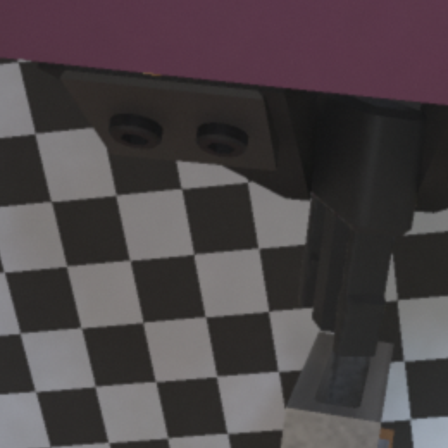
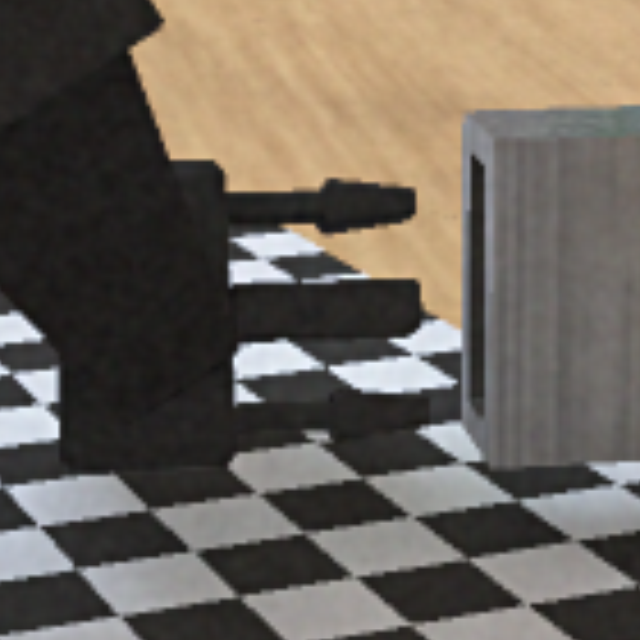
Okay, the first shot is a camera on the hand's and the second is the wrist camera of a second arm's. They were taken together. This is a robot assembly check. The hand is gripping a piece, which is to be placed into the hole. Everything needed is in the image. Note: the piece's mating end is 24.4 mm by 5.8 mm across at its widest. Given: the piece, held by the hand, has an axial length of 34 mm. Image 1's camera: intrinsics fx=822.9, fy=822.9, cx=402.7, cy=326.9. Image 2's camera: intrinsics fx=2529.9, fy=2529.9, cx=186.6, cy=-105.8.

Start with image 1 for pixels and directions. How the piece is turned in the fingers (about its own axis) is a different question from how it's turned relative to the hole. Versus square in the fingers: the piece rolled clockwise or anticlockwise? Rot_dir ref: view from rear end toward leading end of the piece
anticlockwise

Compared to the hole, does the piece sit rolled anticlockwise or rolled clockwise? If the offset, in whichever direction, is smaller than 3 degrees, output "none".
anticlockwise

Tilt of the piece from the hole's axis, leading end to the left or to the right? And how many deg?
0 degrees

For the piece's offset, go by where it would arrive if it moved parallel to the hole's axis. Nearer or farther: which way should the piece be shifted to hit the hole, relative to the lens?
Nearer

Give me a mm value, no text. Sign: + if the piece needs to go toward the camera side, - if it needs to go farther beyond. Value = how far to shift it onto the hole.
1.2
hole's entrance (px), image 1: x=346, y=371
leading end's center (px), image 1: x=333, y=327
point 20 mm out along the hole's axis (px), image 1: x=364, y=244
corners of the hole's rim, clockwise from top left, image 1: x=335, y=341, x=373, y=347, x=359, y=409, x=313, y=401
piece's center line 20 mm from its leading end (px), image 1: x=352, y=196
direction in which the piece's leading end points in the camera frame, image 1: [-0.16, 0.93, 0.33]
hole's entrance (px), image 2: x=476, y=286
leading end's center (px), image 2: x=417, y=307
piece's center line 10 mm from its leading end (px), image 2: x=312, y=310
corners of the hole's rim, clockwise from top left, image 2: x=470, y=151, x=485, y=166, x=483, y=424, x=468, y=402
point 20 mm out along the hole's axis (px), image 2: x=269, y=295
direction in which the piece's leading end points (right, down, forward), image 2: [0.99, -0.01, 0.10]
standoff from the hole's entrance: 6.4 mm
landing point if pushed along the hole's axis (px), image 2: x=483, y=305
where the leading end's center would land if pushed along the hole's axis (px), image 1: x=328, y=366

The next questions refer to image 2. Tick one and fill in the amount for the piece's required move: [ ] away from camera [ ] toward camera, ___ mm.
Away from camera, 2.4 mm

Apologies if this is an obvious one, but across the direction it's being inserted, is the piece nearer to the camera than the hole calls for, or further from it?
nearer
